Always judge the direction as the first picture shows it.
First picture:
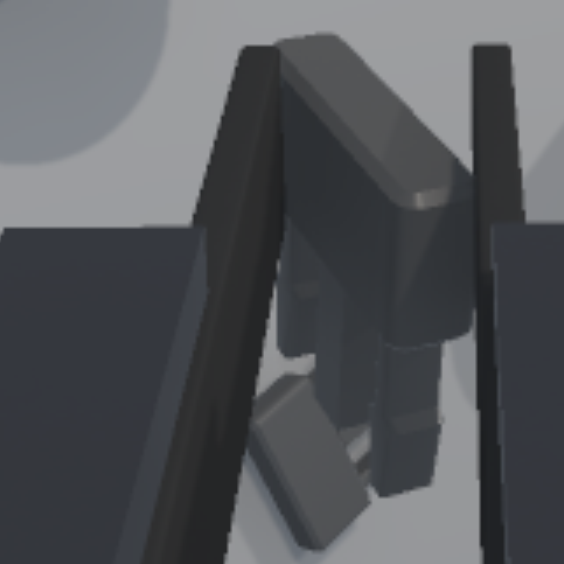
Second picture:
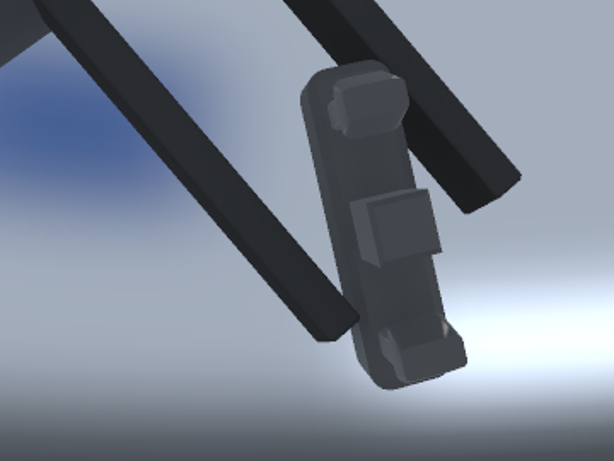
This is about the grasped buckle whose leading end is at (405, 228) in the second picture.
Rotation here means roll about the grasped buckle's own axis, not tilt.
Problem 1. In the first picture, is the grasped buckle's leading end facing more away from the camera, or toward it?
Away

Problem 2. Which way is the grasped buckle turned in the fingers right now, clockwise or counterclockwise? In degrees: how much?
26.7° counterclockwise

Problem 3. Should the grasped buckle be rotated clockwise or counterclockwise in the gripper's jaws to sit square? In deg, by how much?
26.7° clockwise
